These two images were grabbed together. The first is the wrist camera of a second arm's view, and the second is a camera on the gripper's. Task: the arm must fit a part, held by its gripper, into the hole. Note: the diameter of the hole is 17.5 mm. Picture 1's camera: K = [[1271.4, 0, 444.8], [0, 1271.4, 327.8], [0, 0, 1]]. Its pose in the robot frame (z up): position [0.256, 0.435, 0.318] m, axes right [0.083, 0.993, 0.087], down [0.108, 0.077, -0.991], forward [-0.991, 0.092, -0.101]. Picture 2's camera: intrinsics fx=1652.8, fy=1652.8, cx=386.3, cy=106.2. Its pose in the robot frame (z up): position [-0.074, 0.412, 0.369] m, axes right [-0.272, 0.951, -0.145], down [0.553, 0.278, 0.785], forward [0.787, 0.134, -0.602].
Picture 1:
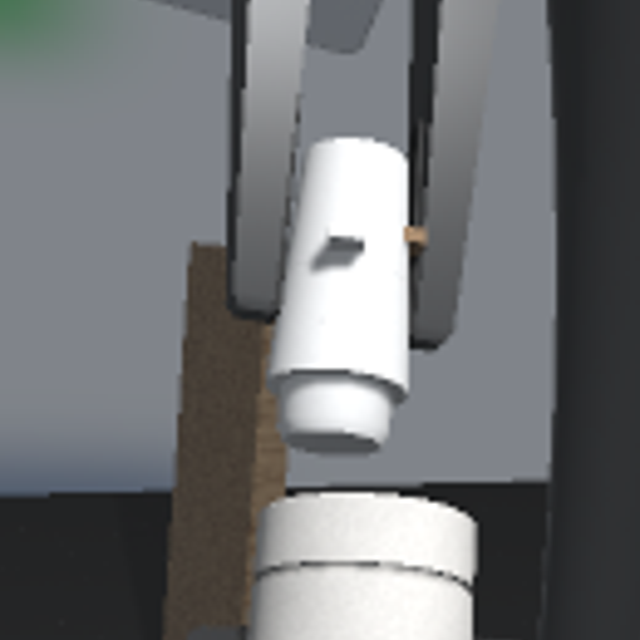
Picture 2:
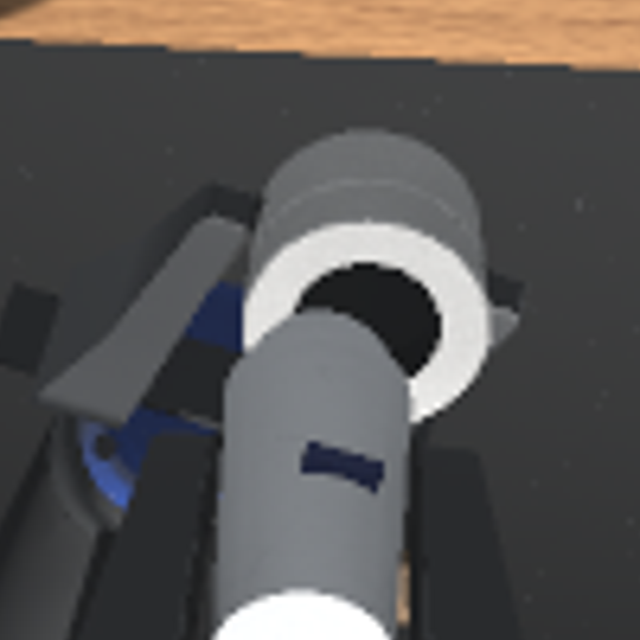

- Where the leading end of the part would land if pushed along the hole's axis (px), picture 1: (326, 520)
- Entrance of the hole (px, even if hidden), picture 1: (367, 521)
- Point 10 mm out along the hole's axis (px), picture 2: (365, 377)
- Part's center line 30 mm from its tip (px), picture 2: (308, 556)
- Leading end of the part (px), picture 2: (320, 361)
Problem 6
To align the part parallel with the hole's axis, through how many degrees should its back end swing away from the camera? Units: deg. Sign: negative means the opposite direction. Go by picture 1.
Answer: 3
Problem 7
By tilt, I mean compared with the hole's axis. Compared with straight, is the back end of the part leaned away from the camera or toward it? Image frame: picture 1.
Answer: Toward the camera
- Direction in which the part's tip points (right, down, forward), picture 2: [0.00, -0.47, 0.88]
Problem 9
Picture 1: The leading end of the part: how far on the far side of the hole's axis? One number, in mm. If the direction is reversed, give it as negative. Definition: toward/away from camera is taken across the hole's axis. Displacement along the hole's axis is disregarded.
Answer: 0.8
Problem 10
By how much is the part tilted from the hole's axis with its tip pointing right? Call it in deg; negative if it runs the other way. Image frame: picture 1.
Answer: -1
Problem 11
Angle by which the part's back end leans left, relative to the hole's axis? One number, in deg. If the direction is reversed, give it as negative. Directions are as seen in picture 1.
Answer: -1
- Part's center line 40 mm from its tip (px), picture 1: (354, 179)
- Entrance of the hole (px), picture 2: (366, 328)
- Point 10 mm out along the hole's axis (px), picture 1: (371, 448)
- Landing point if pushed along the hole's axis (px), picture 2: (323, 309)
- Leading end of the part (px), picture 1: (331, 443)
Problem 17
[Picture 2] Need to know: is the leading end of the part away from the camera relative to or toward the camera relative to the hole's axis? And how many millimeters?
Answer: Toward, 2.4 mm
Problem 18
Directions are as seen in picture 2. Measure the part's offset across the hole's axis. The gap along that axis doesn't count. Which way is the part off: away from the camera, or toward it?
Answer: toward
